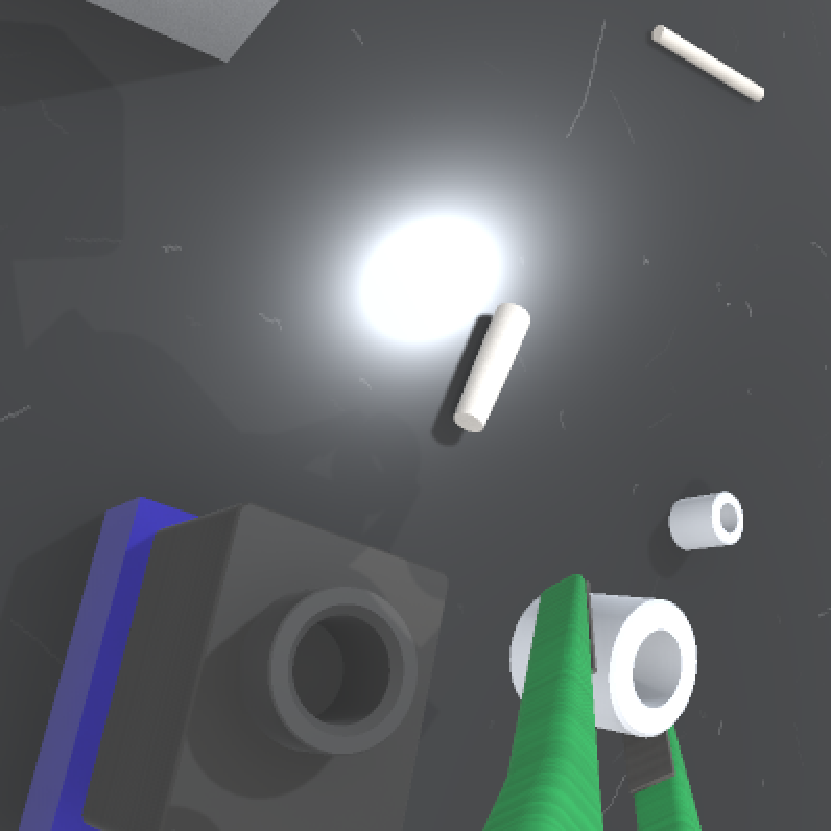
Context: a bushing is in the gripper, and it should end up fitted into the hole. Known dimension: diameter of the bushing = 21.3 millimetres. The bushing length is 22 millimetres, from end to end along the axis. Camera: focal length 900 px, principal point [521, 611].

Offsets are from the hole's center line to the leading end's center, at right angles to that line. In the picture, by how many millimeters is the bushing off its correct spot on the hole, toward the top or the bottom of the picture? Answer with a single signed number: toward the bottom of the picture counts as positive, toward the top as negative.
-3 mm

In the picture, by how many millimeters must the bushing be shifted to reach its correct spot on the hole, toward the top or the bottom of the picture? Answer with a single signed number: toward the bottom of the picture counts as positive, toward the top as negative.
+3 mm

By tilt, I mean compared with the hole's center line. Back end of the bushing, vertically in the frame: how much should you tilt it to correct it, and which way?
7.1°, up

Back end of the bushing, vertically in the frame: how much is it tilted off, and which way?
7.1°, down

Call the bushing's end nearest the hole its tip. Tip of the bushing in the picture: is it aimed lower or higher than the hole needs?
higher

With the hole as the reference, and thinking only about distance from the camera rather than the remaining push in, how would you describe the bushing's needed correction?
Closer to the camera

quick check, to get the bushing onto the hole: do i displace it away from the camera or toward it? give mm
toward the camera, 16 mm

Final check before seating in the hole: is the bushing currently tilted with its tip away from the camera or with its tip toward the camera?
It is tilted with its tip 2.3° toward the camera.
